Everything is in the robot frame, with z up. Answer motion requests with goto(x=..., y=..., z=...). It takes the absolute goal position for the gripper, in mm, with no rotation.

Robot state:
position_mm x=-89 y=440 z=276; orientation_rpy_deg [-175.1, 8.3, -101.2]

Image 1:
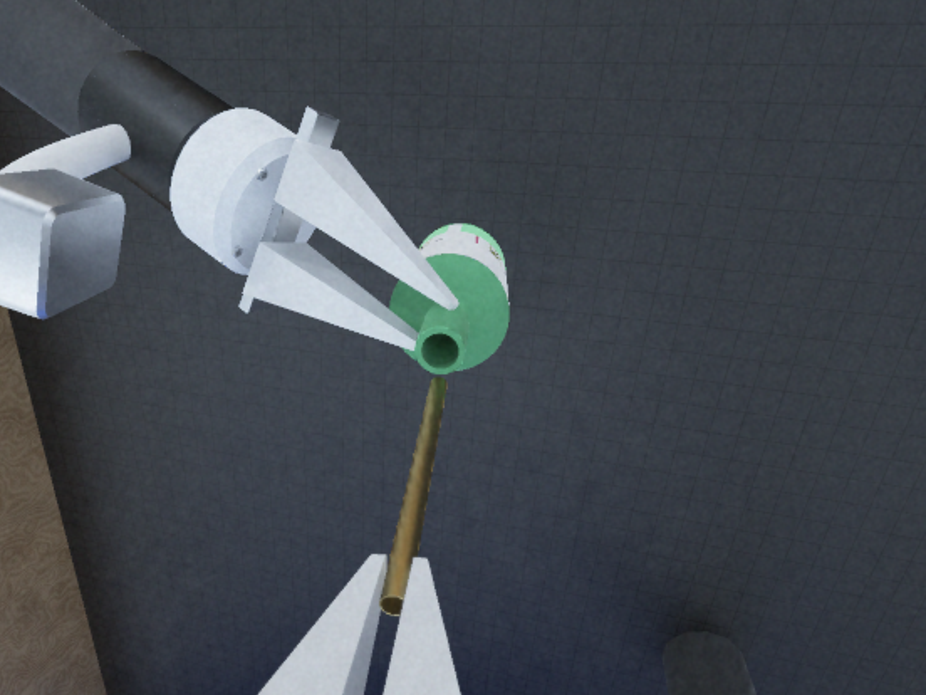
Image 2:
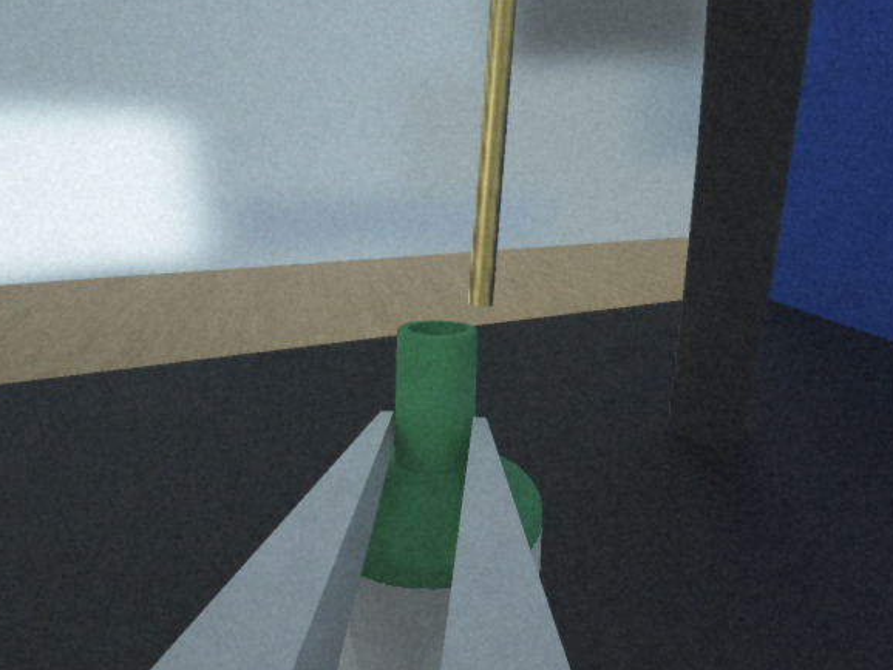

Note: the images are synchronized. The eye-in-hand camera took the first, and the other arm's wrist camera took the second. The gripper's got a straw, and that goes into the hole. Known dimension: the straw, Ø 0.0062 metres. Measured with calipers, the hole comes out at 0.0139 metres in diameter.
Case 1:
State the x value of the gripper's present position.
-89 mm

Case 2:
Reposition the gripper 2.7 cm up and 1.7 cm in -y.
goto(x=-89, y=423, z=303)
